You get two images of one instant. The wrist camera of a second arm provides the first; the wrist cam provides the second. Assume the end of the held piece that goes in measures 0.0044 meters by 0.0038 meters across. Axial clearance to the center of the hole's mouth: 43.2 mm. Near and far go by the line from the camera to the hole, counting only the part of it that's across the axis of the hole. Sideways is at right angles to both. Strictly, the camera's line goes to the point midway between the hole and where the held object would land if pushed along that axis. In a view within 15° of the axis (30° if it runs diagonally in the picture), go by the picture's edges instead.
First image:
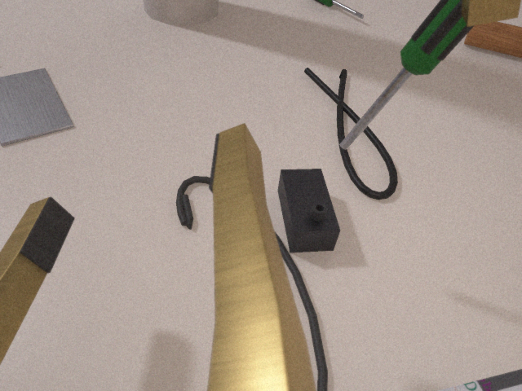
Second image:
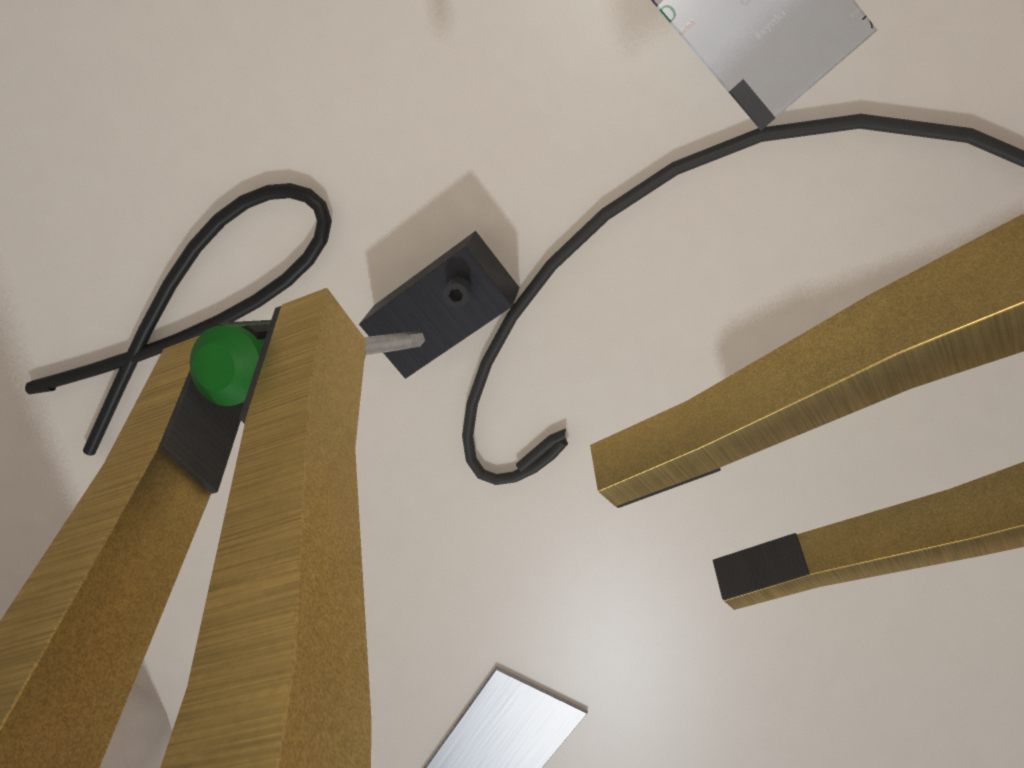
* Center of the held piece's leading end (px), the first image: (343, 146)
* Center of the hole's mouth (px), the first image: (319, 207)
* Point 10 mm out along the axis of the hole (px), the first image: (323, 195)
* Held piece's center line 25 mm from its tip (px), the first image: (376, 107)
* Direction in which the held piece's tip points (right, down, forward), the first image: [-0.42, 0.58, 0.70]
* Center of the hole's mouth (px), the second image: (455, 295)
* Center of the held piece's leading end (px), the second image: (418, 338)
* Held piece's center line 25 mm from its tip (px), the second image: (381, 344)
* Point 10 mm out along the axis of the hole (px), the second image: (449, 306)
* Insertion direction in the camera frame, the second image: [0.14, -0.43, 0.89]
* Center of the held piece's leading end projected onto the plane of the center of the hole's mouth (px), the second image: (449, 287)
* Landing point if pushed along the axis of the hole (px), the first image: (326, 207)

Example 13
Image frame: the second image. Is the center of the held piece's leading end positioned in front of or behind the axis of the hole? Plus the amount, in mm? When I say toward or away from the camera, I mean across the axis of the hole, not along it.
In front, 1.4 mm

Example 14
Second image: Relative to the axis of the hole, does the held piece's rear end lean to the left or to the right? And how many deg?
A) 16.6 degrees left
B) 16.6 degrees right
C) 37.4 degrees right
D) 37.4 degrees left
A

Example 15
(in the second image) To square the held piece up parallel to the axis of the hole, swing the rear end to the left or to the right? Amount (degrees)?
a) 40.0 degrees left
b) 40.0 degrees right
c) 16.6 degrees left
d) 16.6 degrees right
d

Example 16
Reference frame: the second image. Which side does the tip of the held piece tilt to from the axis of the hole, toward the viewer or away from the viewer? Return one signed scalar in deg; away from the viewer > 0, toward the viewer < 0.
13.3

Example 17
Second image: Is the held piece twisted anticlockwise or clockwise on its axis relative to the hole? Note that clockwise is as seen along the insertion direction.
Clockwise

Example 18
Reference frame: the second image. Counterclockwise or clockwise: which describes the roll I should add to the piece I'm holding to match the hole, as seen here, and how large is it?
Counterclockwise, 14.9°.
